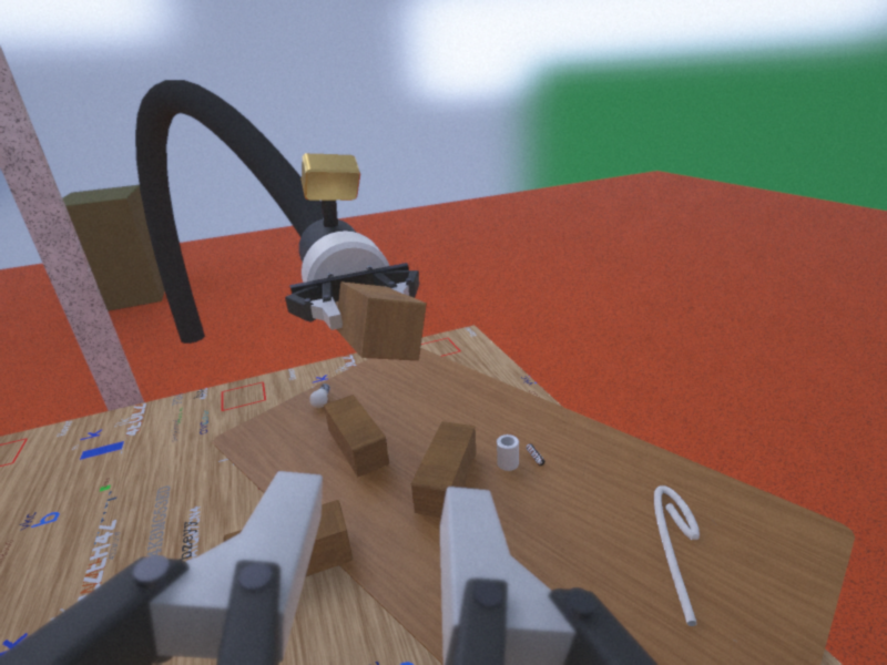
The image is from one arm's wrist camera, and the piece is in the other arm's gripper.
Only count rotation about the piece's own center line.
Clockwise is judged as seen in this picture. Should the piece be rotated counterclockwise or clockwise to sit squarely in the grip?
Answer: counterclockwise

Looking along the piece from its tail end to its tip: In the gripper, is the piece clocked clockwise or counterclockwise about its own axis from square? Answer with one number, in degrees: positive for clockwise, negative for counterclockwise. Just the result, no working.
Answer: -17

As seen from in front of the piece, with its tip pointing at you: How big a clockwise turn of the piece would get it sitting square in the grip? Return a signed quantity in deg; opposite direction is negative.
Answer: -17

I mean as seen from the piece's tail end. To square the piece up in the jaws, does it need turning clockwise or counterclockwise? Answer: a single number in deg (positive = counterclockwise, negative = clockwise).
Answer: -17
